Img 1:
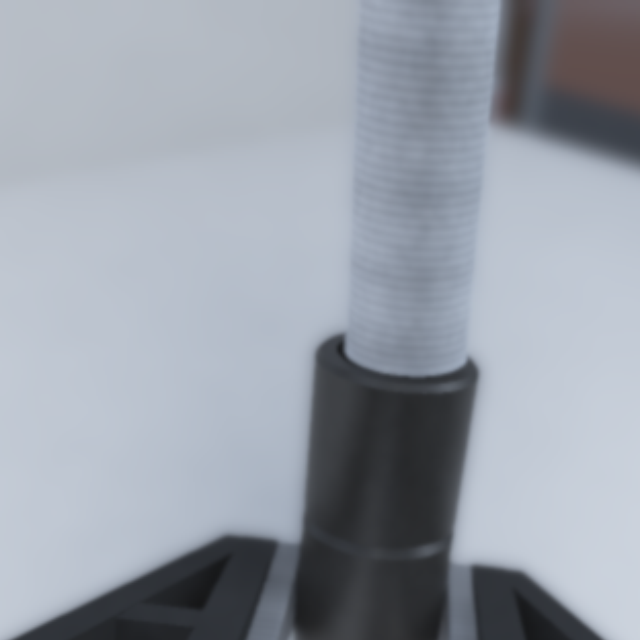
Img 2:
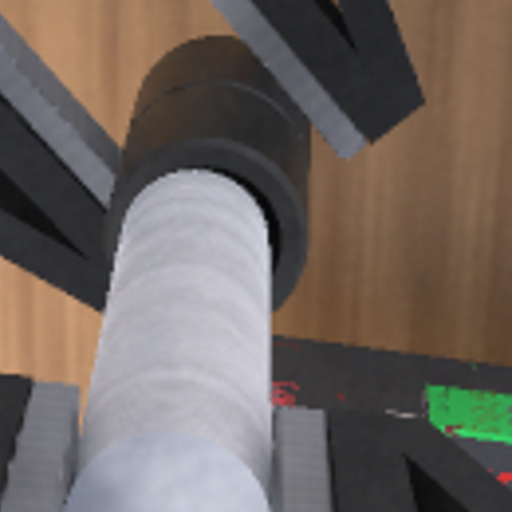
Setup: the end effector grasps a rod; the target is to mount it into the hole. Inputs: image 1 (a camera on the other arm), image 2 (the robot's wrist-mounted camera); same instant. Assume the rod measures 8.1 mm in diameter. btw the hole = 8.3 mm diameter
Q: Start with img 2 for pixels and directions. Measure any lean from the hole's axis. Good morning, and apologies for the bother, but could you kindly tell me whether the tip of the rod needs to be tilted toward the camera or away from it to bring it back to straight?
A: Toward
